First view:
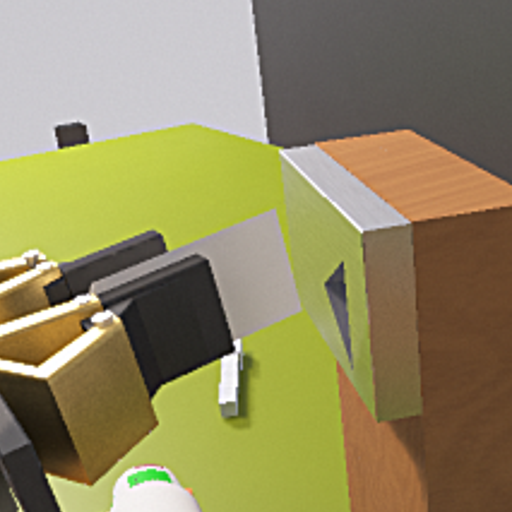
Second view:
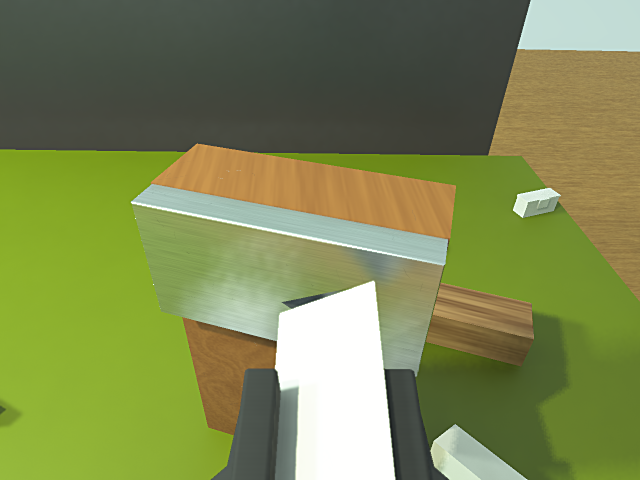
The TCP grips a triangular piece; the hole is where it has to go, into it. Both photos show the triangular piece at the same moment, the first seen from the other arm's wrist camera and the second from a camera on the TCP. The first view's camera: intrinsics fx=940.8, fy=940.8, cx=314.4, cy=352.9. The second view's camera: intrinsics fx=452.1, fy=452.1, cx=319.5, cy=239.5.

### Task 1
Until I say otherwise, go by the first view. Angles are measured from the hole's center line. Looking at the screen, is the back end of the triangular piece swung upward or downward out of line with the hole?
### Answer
downward
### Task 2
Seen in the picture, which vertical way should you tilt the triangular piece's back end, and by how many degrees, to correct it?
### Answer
Up, 13°
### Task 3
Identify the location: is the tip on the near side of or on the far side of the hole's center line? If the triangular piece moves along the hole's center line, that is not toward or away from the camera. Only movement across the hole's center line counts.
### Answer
Near side
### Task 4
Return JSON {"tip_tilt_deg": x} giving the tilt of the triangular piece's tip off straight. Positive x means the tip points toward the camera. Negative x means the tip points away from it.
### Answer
{"tip_tilt_deg": -13}
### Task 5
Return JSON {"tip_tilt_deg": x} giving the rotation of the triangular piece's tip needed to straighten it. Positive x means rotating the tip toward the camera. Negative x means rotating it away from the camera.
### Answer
{"tip_tilt_deg": 13}
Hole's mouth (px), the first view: [339, 305]
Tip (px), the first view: [274, 253]
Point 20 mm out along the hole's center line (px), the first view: [272, 317]
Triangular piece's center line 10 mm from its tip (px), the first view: [242, 267]
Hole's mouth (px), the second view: [334, 314]
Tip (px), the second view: [339, 313]
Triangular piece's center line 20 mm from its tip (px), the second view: [341, 377]
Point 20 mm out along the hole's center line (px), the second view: [317, 359]
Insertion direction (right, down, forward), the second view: [0.29, -0.58, 0.77]
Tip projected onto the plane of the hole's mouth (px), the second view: [354, 273]
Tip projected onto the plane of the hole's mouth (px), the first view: [338, 243]
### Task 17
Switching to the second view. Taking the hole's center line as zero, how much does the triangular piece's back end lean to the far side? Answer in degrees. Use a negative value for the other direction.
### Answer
+5
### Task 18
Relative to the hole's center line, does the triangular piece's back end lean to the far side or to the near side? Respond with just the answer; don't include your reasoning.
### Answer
Far side
